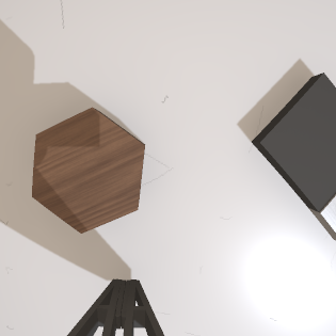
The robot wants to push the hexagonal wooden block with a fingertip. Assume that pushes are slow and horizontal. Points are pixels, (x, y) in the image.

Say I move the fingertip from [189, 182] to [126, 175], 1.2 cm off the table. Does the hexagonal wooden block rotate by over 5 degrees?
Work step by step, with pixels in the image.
In the image, it goes mostly left.
The center of mass is at [89, 169].
The push's line passes through the center of mass.
Pushing left, through the center of mass, slides it with almost no turn.
Answer: No
